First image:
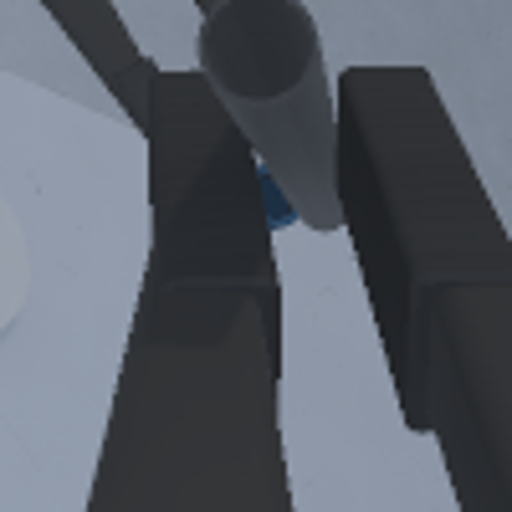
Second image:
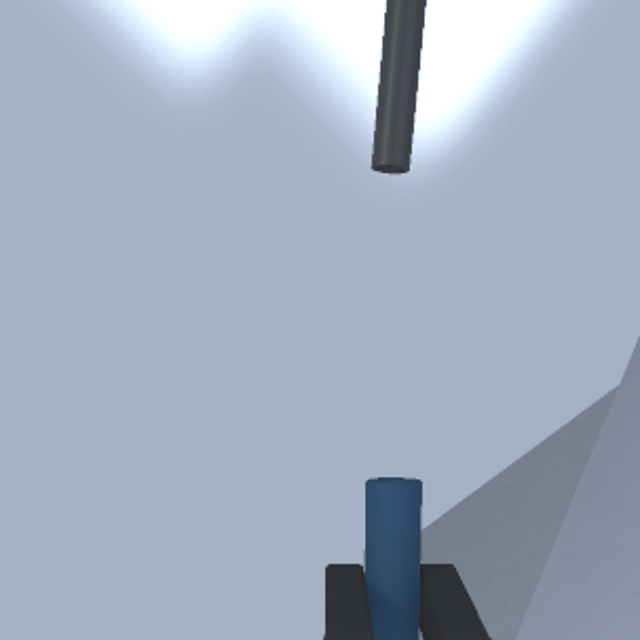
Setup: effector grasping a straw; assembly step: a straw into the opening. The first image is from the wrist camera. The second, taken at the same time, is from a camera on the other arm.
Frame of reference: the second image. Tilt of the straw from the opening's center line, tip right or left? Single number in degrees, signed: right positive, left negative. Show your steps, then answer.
Tip at (390, 169)
20 mm back along its center line: (402, 46)
If it were straight, that would be at (391, 50)
The difference has a component of 10.1 px right
At about 5.69 px/mm, that's 10.1 / 5.69 = 1.8 mm
Its back end leans asin(1.8 / 20) = 5° that way, so its tip points left
So: -5

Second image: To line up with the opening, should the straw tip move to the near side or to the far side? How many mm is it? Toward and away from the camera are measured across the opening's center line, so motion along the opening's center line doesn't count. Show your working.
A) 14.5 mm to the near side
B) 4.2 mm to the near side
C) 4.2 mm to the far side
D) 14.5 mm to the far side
Tip at (390, 169), opening at (393, 479)
Gap along the axis ≈ 56.3 mm
Pushed straight in, it lands at (386, 477)
Its miss has a component of 2.0 px to the far side
Scale that way ≈ 0.48 px/mm
Offset = 2.0 / 0.48 = 4.2 mm
So: B
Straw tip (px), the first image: (324, 203)
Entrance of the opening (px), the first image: (275, 194)
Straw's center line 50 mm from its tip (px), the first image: (307, 163)
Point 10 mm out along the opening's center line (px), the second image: (394, 425)
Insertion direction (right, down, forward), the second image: [0.00, 0.99, 0.14]
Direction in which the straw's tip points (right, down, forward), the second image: [-0.08, 0.97, 0.23]
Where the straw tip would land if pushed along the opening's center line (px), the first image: (294, 215)

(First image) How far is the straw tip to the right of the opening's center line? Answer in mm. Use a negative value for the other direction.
2.9

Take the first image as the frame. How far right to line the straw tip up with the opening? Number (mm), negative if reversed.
-2.9
